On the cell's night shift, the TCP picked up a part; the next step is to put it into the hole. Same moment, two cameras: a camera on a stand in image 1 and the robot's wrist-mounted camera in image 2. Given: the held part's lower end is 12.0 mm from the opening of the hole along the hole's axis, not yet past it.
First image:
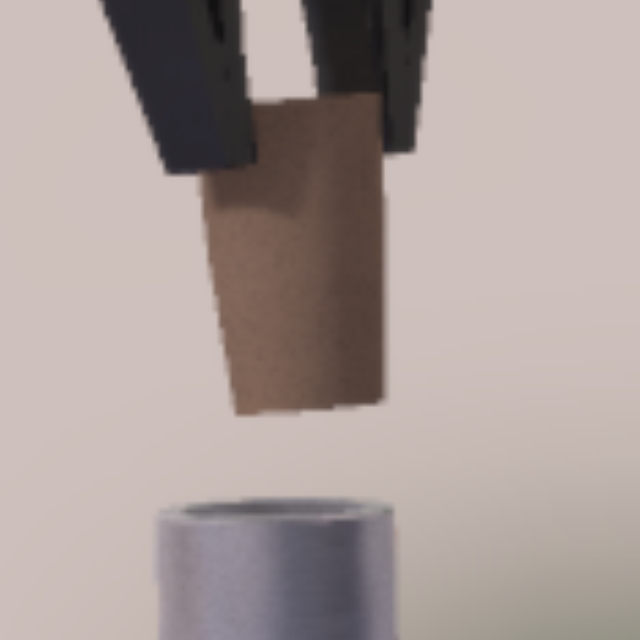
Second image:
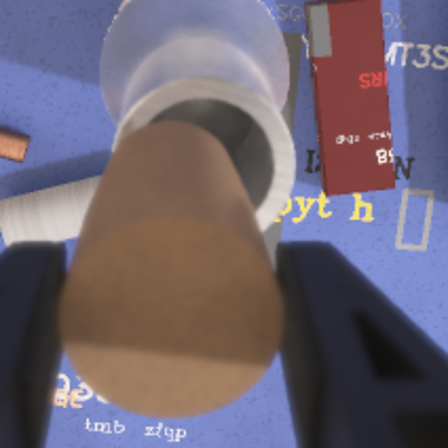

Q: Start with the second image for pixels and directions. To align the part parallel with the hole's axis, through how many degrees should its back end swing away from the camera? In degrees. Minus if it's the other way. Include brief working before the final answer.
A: Tip at [170, 181]
30 mm back along its center line: [170, 284]
If it were straight, that would be at [167, 268]
The difference has a component of 16.9 px away from the camera
At about 8.48 px/mm, that's 16.9 / 8.48 = 2.0 mm
Its back end leans asin(2.0 / 30) = 4° that way, so its tip points towards the camera
Answer: -4
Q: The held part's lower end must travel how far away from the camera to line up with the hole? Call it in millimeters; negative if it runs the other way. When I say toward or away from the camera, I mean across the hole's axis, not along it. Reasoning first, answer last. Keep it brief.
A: The second image: tip at [170, 181], hole at [203, 167]
The first image: tip at [310, 407], hole at [275, 508]
Let g be the gap along the axis, d the offset away from the second image's camera, and s the offset to the right in the second image
s ≈ -5.0 mm
In the second image it looks 1.6 mm out along the axis: 0.3 g + 0.95 d + 0.06 s = 1.6
In the first image it looks 12.2 mm out along the axis: 1.0 g + 0.06 d - 0.07 s = 12.2
Solving: g = 12.0 mm, d = -1.8 mm
Answer: +1.8
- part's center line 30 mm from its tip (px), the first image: [290, 162]
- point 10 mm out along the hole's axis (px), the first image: [272, 427]
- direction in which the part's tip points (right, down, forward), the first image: [0.08, 1.00, 0.02]
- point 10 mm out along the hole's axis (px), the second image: [205, 188]
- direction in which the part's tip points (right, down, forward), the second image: [0.00, -0.27, 0.96]
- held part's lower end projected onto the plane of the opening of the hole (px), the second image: [170, 157]
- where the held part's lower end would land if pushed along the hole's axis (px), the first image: [313, 505]
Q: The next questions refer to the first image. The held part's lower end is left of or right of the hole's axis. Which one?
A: right
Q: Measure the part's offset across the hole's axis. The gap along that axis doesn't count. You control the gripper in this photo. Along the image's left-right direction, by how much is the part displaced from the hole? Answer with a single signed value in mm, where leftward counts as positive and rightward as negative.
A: -4.6 mm
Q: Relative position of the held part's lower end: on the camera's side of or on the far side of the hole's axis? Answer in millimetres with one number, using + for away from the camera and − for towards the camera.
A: +2.7
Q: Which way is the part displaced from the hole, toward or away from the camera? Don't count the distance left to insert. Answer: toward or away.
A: away
